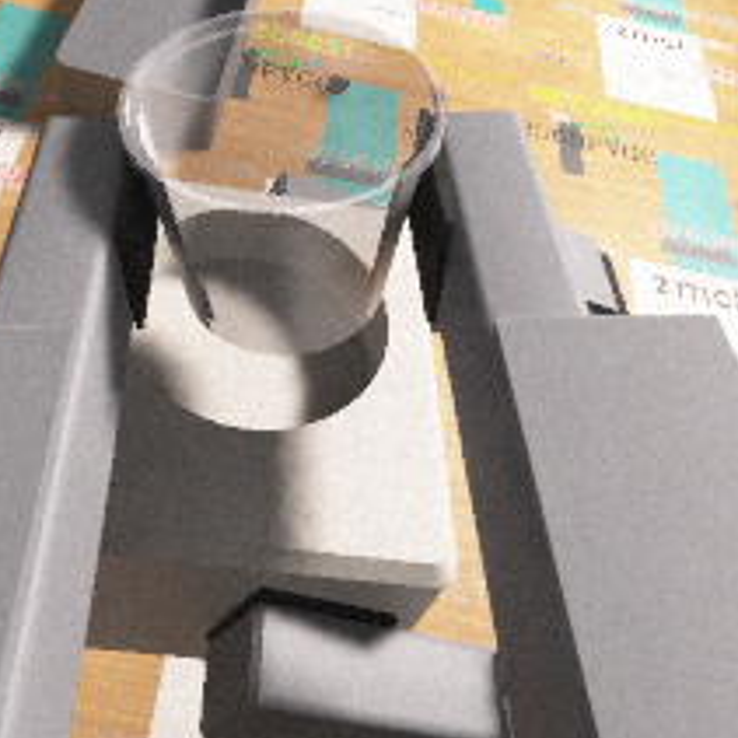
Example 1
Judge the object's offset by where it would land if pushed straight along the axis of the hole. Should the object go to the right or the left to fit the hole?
It should go to the left.

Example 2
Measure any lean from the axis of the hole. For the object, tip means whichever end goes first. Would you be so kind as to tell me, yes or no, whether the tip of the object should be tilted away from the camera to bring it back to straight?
No

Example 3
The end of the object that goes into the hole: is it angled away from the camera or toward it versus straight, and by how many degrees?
Away from the camera, 2°

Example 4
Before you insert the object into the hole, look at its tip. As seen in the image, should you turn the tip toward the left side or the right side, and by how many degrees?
The left side, 10 degrees
